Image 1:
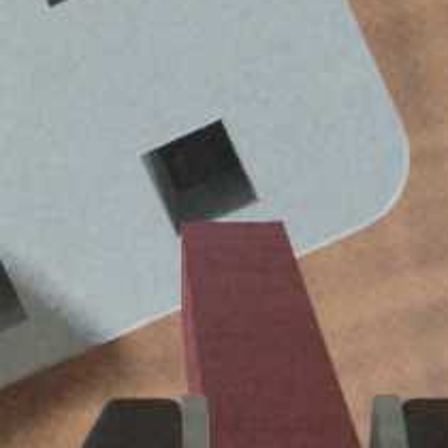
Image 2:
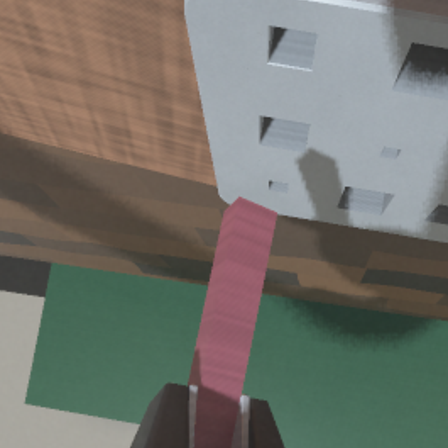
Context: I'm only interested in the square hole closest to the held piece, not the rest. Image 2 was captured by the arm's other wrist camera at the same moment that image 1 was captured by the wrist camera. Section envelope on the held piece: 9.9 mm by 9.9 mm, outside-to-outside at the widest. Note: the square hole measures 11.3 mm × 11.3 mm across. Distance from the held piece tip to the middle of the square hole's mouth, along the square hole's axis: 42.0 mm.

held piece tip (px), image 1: (231, 270)
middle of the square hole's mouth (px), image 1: (198, 177)
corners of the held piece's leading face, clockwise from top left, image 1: (181, 222), (282, 221), (281, 318), (181, 319)
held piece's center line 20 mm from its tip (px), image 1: (248, 349)
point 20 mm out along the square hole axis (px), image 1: (199, 220)
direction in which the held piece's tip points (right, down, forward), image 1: [-0.03, -0.14, 0.99]
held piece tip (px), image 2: (250, 211)
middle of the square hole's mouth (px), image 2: (291, 49)
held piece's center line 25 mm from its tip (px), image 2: (229, 312)
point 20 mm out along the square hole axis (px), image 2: (278, 127)
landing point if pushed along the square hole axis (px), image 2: (278, 46)
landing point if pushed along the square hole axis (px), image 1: (222, 169)

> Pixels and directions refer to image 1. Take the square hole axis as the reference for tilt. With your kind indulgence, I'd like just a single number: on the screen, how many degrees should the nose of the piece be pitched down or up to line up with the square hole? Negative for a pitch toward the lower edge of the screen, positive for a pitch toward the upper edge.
-1.7°

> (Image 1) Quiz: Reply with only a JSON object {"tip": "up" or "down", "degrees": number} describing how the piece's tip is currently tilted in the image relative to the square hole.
{"tip": "up", "degrees": 1.7}

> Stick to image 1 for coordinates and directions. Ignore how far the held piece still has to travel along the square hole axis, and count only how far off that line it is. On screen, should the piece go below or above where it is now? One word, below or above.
below

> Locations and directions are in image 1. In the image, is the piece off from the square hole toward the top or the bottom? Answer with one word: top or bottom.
top

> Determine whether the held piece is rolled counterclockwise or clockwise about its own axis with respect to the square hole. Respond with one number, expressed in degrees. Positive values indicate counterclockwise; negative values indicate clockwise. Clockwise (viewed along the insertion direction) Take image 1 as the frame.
-24.7

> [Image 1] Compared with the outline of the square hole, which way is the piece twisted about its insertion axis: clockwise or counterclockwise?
It's twisted clockwise.

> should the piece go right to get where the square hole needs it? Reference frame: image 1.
no

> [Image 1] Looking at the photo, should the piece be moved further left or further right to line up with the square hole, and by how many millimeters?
Further left, 3.1 mm
